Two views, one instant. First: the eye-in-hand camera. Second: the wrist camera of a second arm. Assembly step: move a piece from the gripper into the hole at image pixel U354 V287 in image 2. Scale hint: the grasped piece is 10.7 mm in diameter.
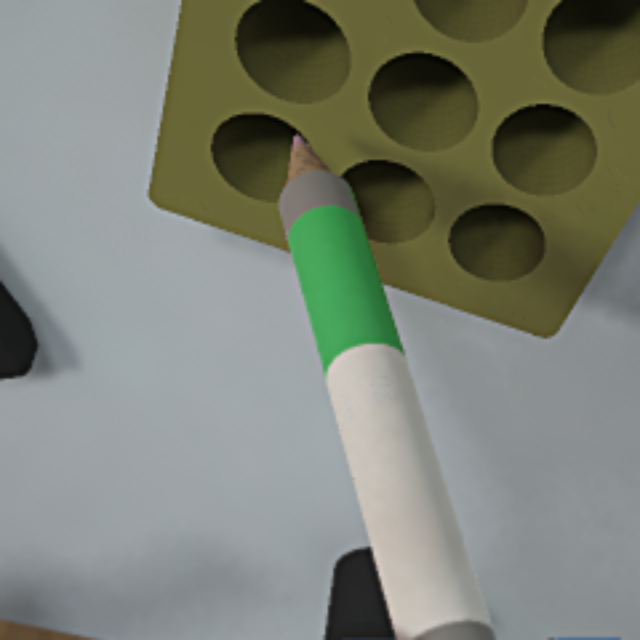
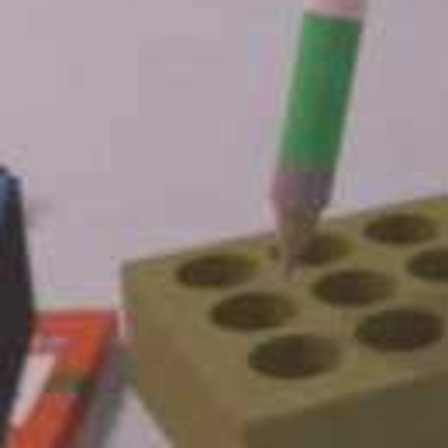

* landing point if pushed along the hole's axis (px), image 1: [304, 102]
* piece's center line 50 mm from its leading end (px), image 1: [372, 390]
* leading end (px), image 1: [297, 138]
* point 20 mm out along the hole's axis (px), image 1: [412, 192]
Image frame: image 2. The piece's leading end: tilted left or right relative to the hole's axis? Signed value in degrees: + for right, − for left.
-13.7
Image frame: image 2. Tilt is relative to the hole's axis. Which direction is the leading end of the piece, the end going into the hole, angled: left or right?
left
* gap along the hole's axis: 8.3 mm
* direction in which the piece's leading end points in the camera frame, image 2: [-0.19, 0.97, 0.14]
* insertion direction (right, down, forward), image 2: [0.03, 0.93, 0.36]
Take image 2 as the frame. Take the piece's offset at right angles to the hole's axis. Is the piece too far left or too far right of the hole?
left
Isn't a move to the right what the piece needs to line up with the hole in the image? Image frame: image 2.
Yes
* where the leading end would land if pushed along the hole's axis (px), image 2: [287, 322]
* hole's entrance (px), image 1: [423, 104]
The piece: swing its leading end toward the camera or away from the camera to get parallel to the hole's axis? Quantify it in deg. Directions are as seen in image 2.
away, 12.1°
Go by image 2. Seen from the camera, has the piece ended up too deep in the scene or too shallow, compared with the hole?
Too shallow
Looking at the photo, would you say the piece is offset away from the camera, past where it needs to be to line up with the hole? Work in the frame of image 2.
No
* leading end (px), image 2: [284, 280]
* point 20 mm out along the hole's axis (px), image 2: [349, 187]
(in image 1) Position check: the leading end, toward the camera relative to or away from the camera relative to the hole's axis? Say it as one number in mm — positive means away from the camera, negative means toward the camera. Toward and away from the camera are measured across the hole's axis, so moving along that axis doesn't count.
5.0
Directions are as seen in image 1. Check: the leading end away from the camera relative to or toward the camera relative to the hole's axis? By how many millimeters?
away, 5.0 mm
